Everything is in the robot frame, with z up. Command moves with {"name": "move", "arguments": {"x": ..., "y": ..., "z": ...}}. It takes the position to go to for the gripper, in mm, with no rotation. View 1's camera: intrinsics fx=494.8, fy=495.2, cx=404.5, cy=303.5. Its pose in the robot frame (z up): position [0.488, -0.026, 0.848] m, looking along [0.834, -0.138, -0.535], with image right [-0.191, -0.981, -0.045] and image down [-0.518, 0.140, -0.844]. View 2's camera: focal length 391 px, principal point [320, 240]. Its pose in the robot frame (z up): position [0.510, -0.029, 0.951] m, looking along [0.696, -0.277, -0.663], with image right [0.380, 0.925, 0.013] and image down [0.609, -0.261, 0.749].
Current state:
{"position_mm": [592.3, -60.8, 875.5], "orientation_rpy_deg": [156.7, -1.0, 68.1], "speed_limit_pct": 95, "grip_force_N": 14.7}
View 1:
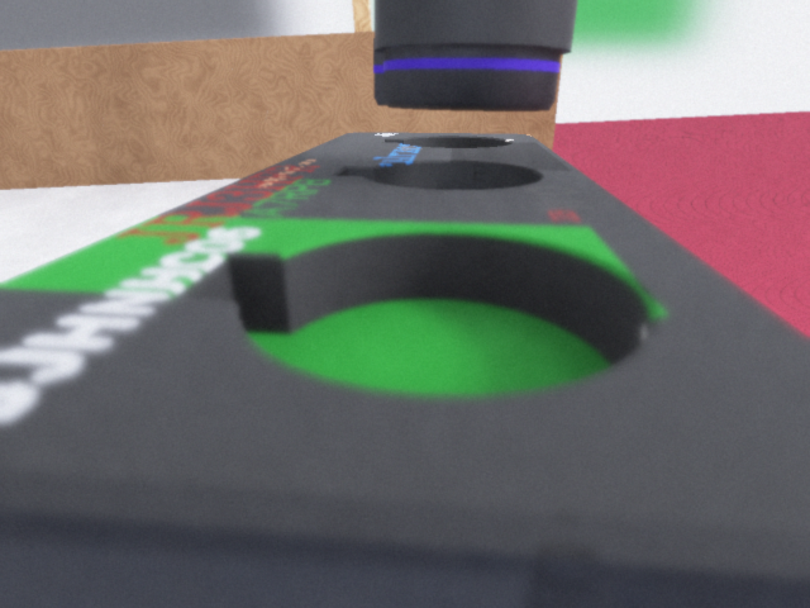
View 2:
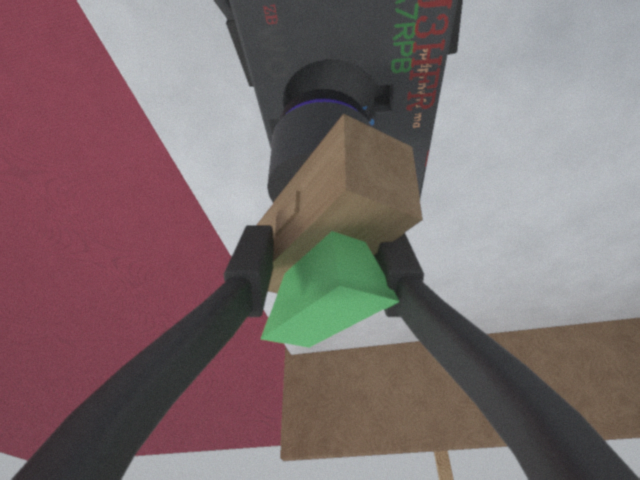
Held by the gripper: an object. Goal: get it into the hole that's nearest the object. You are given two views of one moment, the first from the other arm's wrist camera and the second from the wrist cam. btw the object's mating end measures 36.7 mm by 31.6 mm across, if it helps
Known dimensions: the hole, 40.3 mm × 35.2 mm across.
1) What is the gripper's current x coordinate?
592.3
